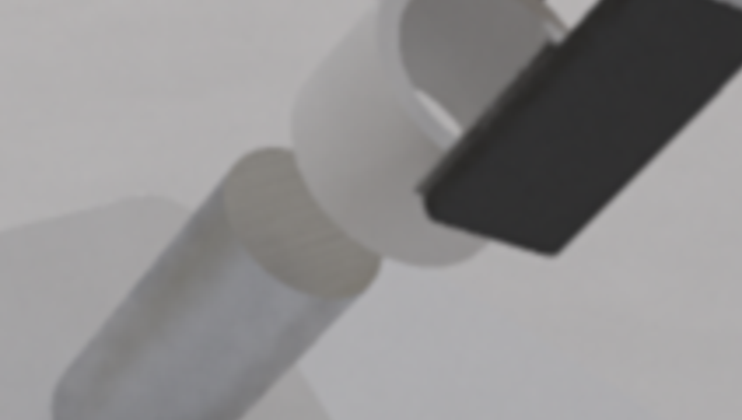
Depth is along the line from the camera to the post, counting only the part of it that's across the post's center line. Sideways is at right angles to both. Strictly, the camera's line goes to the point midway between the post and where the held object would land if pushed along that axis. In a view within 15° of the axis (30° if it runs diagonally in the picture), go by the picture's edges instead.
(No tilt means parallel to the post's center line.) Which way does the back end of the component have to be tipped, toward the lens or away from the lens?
Away from the lens
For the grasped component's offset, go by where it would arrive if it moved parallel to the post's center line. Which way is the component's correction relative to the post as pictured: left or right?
Left
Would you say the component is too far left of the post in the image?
No
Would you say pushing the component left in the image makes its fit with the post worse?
No
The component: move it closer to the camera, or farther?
Farther
